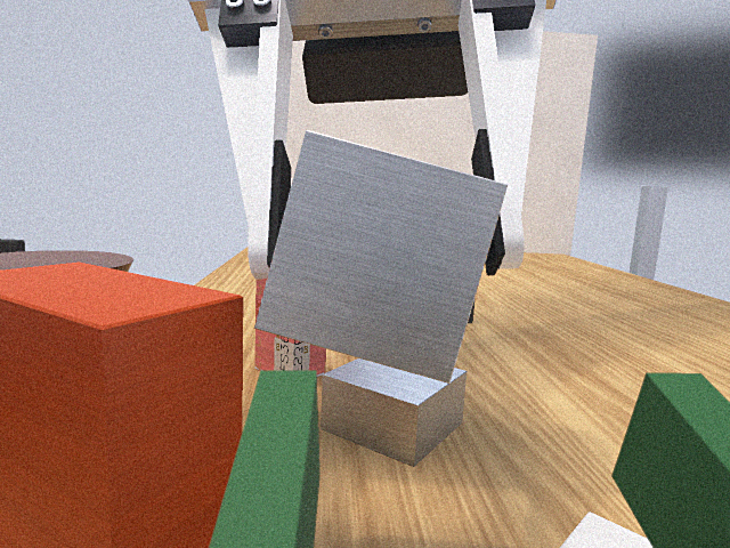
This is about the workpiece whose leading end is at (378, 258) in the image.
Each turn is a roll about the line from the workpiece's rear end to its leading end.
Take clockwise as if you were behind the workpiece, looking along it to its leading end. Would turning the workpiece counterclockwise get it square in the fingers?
No

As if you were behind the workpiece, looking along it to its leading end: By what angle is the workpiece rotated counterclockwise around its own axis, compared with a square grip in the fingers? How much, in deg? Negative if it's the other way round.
18

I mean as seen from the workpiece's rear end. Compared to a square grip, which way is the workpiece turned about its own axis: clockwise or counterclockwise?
Counterclockwise

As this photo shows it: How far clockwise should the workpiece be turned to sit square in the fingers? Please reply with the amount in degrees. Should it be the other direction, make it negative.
-18
